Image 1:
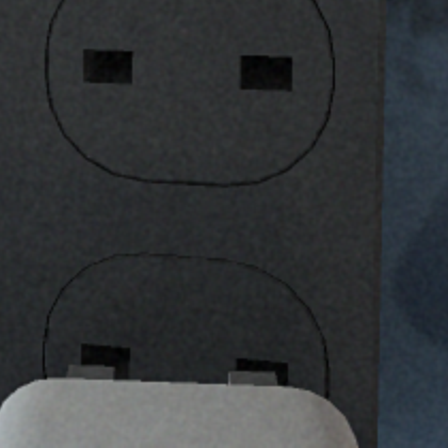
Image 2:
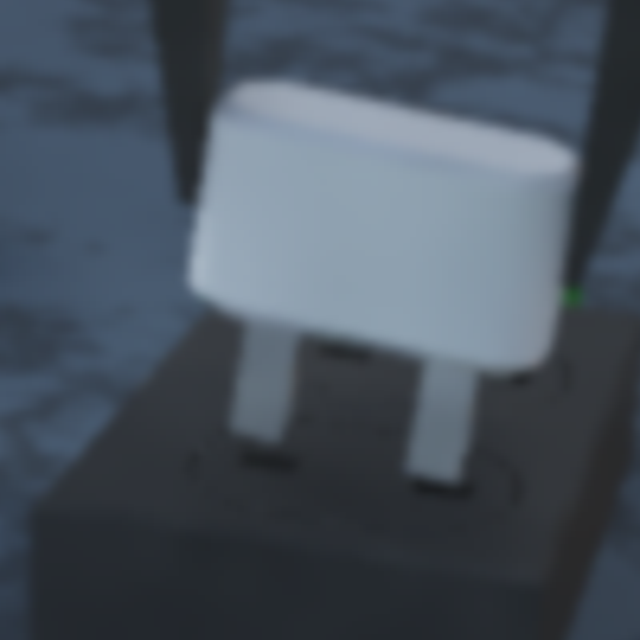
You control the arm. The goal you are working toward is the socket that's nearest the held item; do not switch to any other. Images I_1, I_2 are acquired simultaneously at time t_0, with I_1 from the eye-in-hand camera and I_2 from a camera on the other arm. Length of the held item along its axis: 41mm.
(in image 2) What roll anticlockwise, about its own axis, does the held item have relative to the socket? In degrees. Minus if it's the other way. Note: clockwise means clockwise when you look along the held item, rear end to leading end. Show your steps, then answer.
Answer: Across its leading end, its midline runs from [233, 428] to [458, 480]
Matched to the socket, that would run from [234, 428] to [458, 481]
So it's rolled about 1° anticlockwise
Answer: 1
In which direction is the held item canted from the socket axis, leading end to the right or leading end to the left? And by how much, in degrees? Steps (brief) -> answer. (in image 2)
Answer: Leading end at [345, 454]
30 mm back along its center line: [386, 221]
If it were straight, that would be at [362, 217]
The difference has a component of 23.4 px to the right
At about 8.54 px/mm, that's 23.4 / 8.54 = 2.7 mm
Its rear end leans asin(2.7 / 30) = 5° that way, so its leading end points to the left
Answer: left, 5°
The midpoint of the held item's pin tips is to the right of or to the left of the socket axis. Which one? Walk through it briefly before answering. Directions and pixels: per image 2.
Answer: Leading end at [345, 454], socket at [356, 474]
Gap along the axis ≈ 2.6 mm
Pushed straight in, it lands at [344, 474]
Its miss has a component of 11.5 px to the left
Scale that way ≈ 8.2 px/mm
Offset = 11.5 / 8.2 = 1.4 mm
Answer: left
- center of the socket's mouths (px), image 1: [182, 369]
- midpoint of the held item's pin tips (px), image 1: [171, 381]
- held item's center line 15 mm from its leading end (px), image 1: [171, 442]
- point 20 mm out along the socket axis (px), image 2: [367, 319]
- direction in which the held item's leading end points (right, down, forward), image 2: [-0.17, 0.89, 0.42]
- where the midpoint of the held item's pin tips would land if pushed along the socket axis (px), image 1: [172, 372]
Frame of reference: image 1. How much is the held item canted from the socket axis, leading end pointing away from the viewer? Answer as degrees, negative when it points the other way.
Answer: 1
